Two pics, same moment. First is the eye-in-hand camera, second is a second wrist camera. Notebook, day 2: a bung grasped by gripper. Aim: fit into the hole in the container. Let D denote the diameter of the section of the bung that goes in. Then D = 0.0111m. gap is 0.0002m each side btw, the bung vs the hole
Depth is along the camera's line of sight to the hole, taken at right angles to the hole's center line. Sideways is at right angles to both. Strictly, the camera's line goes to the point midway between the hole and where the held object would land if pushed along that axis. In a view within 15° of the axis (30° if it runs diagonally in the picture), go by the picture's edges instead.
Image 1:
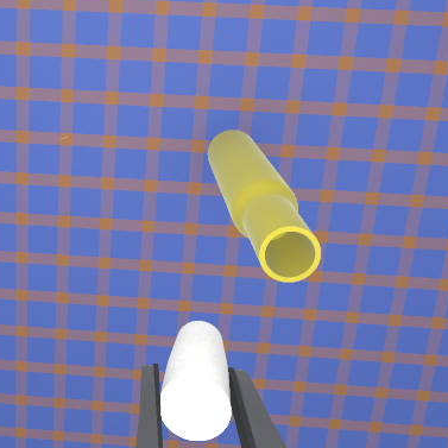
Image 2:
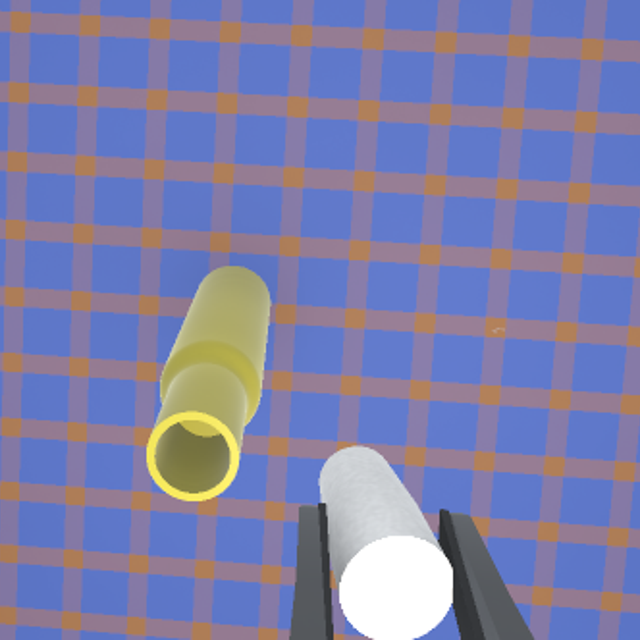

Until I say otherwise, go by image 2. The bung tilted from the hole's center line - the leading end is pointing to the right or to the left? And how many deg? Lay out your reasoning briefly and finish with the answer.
Leading end at (355, 480)
20 mm back along its center line: (391, 573)
If it were straight, that would be at (366, 561)
The difference has a component of 25.7 px to the right
At about 9.79 px/mm, that's 25.7 / 9.79 = 2.6 mm
Its back end leans asin(2.6 / 20) = 7° that way, so its leading end points to the left
Final answer: 7 degrees left

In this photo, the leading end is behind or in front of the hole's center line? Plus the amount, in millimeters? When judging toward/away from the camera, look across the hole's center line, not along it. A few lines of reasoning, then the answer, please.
Image 2: leading end at (355, 480), hole at (192, 456)
Image 1: leading end at (199, 341), hole at (289, 254)
Let g be the gap along the axis, d the offset away from image 2's camera, and s the offset to the right in image 2
s ≈ 22.2 mm
In image 2 it looks -2.4 mm out along the axis: 0.39 g + 0.9 d - 0.17 s = -2.4
In image 1 it looks 7.1 mm out along the axis: 0.45 g - 0.73 d - 0.51 s = 7.1
Solving: g = 25.5 mm, d = -9.5 mm
Final answer: 9.5 mm in front

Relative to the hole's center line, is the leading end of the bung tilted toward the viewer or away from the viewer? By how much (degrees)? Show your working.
Leading end at (355, 480)
20 mm back along its center line: (391, 573)
If it were straight, that would be at (366, 561)
The difference has a component of 10.1 px away from the viewer
At about 9.18 px/mm, that's 10.1 / 9.18 = 1.1 mm
Its back end leans asin(1.1 / 20) = 3° that way, so its leading end points toward the viewer
Final answer: 3 degrees toward
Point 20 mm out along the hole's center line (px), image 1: (313, 294)
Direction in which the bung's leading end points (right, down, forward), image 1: [0.19, -0.19, 0.96]
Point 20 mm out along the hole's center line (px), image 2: (176, 517)
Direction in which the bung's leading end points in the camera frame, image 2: [-0.06, -0.18, 0.98]
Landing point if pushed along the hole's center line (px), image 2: (345, 408)
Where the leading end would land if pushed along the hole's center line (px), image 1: (190, 284)
